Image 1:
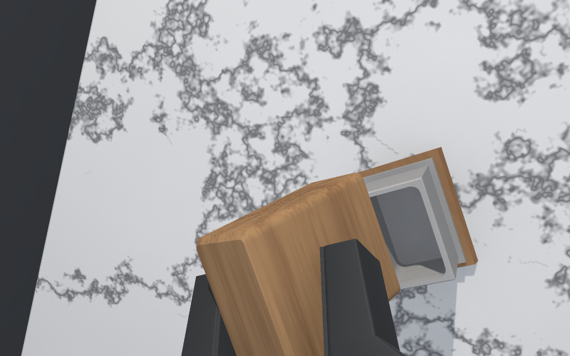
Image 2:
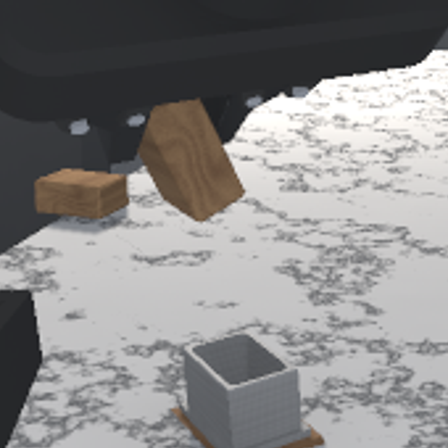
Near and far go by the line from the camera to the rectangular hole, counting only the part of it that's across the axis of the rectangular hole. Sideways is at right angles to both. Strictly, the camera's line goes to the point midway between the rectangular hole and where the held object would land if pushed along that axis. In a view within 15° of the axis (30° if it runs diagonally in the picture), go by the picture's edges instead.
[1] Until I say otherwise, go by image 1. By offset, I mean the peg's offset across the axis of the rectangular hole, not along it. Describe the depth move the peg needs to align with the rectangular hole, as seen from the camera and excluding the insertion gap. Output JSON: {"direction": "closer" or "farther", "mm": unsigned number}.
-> {"direction": "farther", "mm": 12.1}

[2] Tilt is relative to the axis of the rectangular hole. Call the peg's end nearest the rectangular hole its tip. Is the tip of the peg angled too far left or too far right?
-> Too far right

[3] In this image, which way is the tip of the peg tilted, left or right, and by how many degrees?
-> Right, 15 degrees

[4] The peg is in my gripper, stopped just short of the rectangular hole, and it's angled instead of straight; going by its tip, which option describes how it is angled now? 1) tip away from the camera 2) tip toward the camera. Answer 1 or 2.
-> 2

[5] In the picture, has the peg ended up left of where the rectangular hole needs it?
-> Yes
